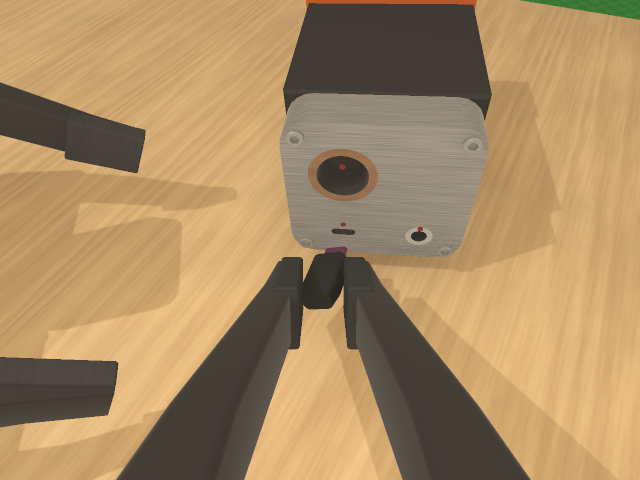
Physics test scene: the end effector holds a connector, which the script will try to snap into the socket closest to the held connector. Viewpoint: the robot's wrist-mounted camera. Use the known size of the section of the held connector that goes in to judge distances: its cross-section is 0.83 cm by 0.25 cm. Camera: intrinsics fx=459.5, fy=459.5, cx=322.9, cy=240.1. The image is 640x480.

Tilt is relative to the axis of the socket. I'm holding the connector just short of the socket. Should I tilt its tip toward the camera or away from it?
Toward the camera.
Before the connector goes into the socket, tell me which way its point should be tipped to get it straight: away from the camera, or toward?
Toward
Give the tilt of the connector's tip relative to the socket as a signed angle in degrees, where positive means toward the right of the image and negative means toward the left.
+9°
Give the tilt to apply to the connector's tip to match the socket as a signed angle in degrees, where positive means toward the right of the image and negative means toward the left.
-9°
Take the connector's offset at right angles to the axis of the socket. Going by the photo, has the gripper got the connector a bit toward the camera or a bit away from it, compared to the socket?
A bit toward the camera, 4.2 mm.
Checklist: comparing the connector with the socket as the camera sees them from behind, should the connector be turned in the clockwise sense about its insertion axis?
Yes
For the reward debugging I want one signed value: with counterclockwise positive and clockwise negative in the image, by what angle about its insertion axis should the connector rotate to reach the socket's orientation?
-18°
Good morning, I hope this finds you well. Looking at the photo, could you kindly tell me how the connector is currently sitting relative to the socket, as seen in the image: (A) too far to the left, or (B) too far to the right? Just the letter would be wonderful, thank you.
A
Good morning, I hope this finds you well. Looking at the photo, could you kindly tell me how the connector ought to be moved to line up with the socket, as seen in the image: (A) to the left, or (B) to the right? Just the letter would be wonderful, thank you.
B
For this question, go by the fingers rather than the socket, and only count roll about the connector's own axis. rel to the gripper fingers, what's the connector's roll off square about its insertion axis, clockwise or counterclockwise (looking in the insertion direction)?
counterclockwise
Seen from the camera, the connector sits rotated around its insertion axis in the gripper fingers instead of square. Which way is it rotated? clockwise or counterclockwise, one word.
counterclockwise
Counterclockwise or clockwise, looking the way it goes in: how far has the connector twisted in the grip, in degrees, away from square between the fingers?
counterclockwise, 17 degrees
